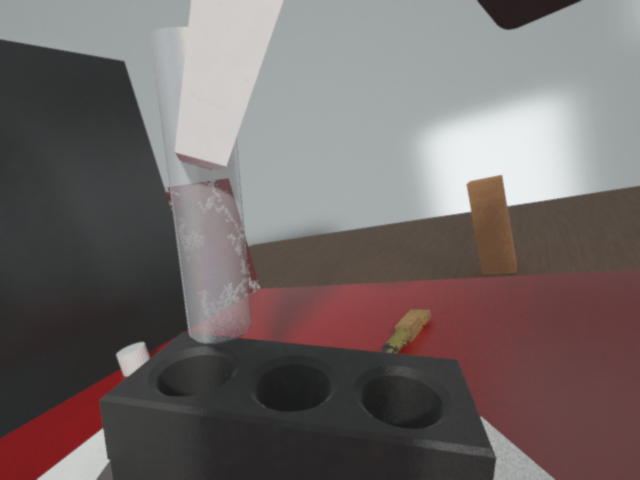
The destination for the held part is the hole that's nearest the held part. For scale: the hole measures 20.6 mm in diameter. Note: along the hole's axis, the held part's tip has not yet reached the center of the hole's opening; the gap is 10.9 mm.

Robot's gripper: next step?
Swing the held part's rear end 3° to the right, pivoting on its tip. Shift the held part 8 mm to the left. Then push it straight in.
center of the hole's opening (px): x=195, y=368
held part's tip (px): x=221, y=329
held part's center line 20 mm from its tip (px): x=214, y=262
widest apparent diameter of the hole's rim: 79 px
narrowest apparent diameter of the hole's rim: 39 px
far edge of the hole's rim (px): x=195, y=350
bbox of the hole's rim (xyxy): [155, 349, 233, 391]
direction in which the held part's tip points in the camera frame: [0.02, 0.97, 0.24]
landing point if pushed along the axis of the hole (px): x=223, y=363
